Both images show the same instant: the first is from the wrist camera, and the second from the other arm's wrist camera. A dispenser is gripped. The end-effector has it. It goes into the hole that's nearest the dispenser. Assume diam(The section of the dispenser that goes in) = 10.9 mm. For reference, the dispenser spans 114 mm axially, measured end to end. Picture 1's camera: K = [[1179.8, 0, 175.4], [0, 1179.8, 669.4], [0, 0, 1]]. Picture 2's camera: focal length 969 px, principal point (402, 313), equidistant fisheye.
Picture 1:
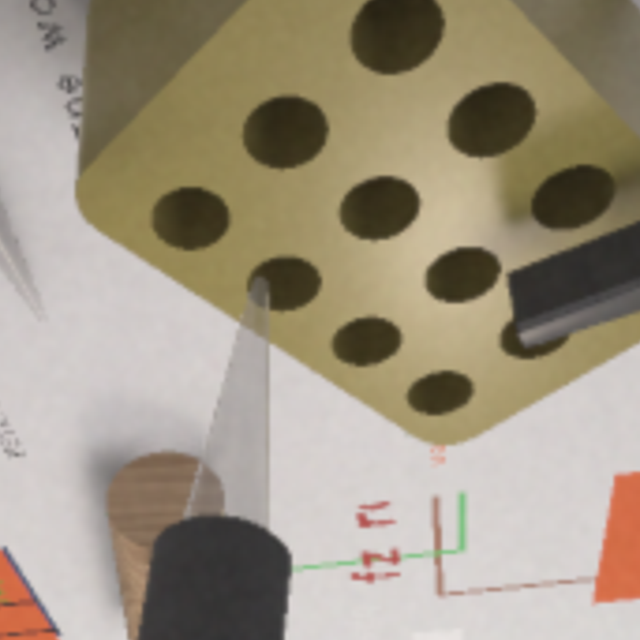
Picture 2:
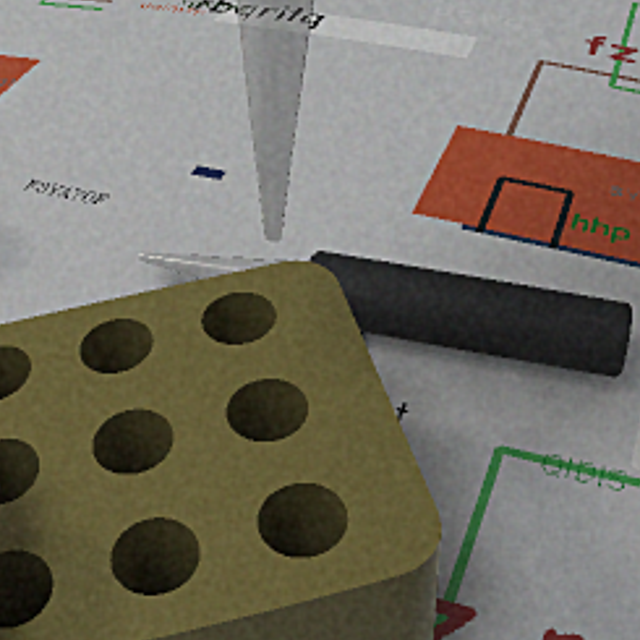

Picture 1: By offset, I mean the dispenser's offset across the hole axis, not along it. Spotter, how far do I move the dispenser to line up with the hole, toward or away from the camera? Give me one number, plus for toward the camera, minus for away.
-1.6 mm

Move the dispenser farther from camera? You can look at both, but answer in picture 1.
Yes

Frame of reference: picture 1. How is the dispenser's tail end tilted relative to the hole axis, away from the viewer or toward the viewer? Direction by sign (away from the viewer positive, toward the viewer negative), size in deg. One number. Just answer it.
-1

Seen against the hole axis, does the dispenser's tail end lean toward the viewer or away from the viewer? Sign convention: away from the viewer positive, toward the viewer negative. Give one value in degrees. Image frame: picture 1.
-1

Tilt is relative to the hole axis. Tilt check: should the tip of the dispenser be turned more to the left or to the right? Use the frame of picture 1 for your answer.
left

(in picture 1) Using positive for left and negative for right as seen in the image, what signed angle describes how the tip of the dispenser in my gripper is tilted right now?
-7°

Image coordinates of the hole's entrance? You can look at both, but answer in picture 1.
(285, 133)

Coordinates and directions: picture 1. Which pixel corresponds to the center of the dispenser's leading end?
(260, 284)

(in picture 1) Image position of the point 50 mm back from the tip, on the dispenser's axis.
(215, 606)

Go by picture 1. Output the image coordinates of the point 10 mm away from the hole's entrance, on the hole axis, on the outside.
(287, 181)

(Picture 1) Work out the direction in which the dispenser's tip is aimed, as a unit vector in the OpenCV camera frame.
[0.13, -0.88, 0.45]

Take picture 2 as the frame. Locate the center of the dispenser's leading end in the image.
(273, 237)

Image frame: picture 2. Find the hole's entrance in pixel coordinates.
(267, 409)

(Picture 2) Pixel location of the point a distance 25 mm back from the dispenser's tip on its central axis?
(274, 60)

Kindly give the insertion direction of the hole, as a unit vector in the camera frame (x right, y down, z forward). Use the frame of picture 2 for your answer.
[-0.01, 0.72, 0.69]

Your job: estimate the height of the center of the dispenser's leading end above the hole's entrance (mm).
30.7 mm

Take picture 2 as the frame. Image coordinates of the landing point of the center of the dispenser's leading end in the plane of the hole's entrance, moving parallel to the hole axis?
(290, 393)

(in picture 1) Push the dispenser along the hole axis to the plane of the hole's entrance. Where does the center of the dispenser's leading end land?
(255, 126)
